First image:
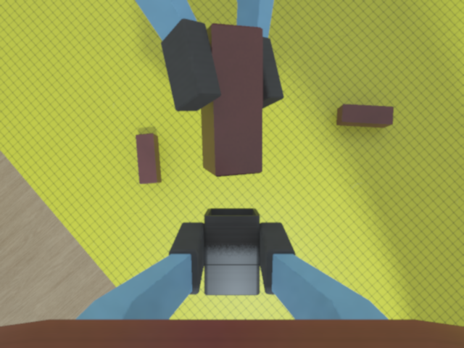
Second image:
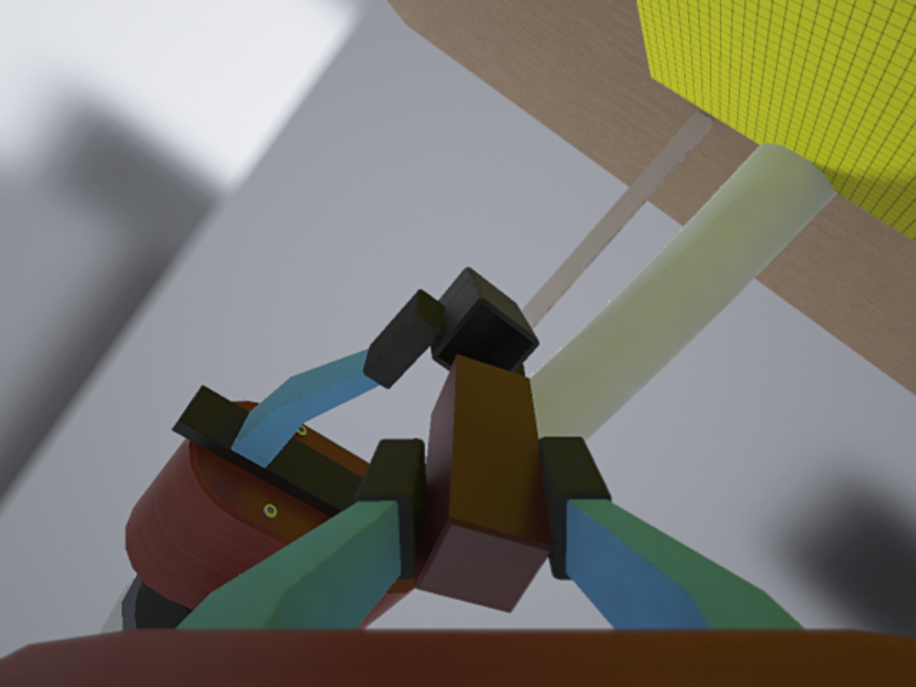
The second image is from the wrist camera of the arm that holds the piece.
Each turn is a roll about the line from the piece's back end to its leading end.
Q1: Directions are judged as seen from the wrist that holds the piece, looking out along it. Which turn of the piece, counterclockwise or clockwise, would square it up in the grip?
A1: Counterclockwise

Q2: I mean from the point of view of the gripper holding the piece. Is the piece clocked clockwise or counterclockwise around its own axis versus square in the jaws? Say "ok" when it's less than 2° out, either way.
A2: Clockwise

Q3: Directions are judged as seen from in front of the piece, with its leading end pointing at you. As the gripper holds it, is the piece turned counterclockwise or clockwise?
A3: Counterclockwise

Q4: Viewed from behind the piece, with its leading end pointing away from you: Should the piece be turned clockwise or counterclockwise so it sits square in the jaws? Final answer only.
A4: Counterclockwise
